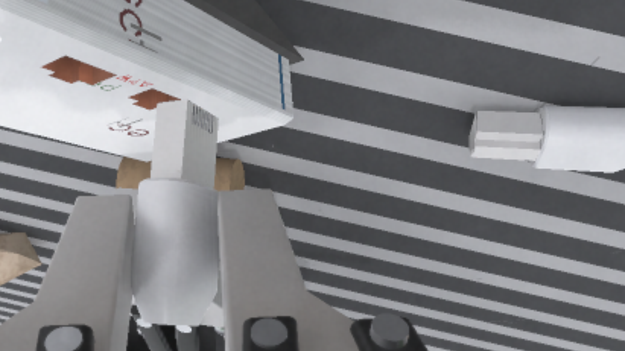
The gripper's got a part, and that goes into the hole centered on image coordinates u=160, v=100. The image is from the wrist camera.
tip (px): [188, 110]
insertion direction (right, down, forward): [-0.04, -0.96, 0.27]
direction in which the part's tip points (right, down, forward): [0.07, -0.97, 0.24]
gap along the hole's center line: 7 mm
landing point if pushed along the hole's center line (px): [187, 75]
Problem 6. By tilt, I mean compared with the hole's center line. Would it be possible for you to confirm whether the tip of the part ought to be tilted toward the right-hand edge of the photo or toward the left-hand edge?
It ought to be tilted toward the left-hand edge.
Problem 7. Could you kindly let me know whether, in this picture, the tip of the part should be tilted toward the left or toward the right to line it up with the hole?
The tip should be tilted toward the left.
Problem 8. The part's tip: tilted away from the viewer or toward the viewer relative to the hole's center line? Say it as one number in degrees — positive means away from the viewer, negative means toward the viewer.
-2
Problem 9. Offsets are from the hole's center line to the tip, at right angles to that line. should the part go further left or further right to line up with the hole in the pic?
further left
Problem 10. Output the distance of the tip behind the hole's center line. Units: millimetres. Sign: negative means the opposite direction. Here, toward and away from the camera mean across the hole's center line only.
-13
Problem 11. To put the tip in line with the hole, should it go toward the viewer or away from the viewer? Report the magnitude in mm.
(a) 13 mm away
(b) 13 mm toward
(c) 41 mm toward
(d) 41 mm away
a
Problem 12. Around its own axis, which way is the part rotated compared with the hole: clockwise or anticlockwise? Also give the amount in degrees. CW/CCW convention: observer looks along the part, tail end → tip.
9° clockwise
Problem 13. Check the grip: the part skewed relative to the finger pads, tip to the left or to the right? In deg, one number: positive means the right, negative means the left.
+6
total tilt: 6°
